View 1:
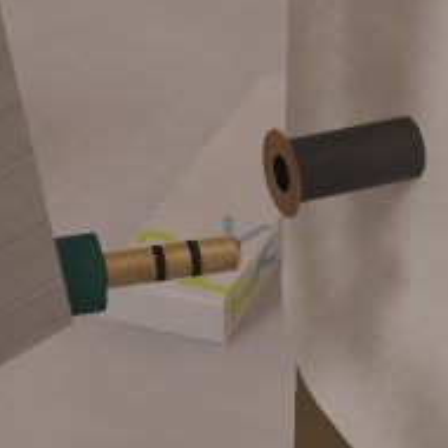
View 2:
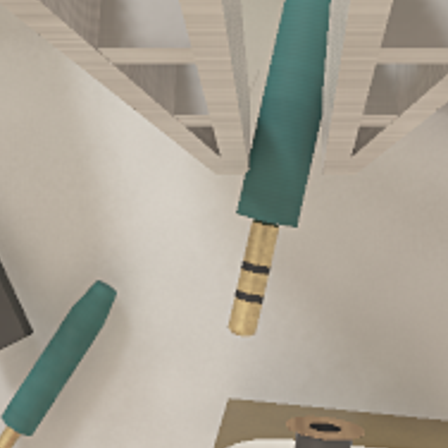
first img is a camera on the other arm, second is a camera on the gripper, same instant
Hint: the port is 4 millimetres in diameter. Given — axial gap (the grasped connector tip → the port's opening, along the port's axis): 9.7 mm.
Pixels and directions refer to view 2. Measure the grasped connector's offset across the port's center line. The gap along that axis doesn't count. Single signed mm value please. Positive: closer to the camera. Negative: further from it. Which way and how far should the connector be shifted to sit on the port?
0.9
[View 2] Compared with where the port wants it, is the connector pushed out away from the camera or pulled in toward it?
Pushed out
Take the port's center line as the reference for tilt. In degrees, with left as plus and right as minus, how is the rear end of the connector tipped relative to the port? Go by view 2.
-7.2°
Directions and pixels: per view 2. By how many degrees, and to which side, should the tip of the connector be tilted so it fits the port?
7.2° to the right
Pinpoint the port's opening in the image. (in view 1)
(281, 173)
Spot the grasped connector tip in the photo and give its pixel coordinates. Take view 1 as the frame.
(238, 252)
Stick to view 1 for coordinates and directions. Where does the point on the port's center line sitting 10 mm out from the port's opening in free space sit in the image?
(192, 191)
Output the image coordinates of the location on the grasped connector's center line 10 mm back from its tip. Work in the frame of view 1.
(139, 266)
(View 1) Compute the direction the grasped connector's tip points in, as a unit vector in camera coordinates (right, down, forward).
[0.97, -0.12, 0.22]
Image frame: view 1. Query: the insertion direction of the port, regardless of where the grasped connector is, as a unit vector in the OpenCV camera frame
[0.93, -0.18, 0.32]
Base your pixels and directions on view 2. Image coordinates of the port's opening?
(325, 427)
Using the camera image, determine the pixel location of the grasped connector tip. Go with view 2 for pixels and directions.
(240, 334)
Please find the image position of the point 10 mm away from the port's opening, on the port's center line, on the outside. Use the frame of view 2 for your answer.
(332, 342)
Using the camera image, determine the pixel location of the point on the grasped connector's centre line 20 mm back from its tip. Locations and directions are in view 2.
(277, 171)
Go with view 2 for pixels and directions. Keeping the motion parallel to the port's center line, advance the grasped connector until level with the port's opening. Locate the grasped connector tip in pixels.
(232, 416)
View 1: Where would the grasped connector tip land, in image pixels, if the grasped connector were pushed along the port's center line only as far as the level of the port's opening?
(328, 232)
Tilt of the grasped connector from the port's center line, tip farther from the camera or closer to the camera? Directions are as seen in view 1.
closer
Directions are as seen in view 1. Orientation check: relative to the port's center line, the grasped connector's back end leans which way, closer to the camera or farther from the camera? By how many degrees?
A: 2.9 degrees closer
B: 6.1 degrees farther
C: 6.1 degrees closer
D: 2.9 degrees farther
B
